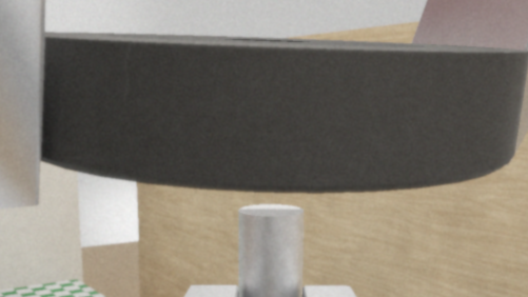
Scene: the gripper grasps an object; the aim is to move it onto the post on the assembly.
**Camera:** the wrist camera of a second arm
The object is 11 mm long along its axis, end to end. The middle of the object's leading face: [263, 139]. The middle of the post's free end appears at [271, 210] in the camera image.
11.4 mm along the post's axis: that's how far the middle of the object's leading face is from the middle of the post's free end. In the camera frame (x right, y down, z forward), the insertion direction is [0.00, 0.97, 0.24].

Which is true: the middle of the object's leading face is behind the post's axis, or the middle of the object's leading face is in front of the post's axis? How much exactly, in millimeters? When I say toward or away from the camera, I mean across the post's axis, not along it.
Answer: in front, 15 mm
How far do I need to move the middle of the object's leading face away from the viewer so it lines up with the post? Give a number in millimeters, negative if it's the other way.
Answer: 15
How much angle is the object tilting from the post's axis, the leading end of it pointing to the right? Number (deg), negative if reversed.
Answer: -2
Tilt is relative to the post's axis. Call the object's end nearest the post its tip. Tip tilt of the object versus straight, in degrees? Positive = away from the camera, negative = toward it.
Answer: +4°
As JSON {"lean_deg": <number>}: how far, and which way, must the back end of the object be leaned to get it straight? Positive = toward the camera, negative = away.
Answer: {"lean_deg": -4}
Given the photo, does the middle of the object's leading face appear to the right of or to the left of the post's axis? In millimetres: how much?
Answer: left, 1 mm
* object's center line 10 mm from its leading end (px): [266, 53]
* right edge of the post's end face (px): [303, 210]
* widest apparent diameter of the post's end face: 65 px
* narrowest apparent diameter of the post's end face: 12 px
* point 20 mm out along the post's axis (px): [271, 68]
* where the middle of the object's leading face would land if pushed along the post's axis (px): [263, 232]
